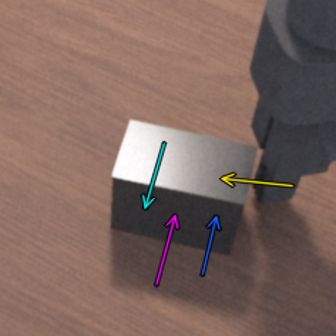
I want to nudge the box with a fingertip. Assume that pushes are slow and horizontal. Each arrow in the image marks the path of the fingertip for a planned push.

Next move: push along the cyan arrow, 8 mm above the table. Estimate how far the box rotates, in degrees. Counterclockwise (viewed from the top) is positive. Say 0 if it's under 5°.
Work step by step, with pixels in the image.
The push goes from (164, 143) to (145, 207).
In the image, it goes mostly down.
The center of mass is at (180, 189). Projected to the push's height, it's at (177, 207).
The push's line passes left of the center of mass.
Pushing down, left of the center of mass, turns it counterclockwise.
Answer: 35
